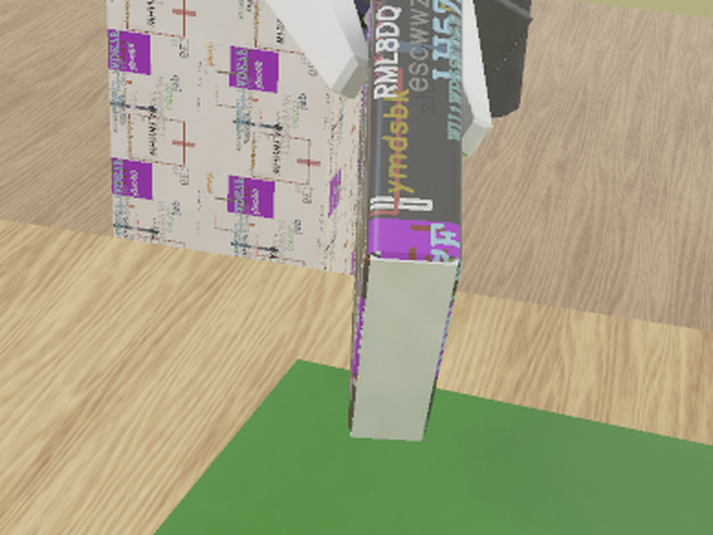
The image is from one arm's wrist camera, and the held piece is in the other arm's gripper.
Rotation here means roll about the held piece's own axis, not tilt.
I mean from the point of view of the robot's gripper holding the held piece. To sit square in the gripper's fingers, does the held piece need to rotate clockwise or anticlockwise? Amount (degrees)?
31° anticlockwise

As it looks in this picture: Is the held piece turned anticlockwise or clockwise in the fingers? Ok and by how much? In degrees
31° anticlockwise
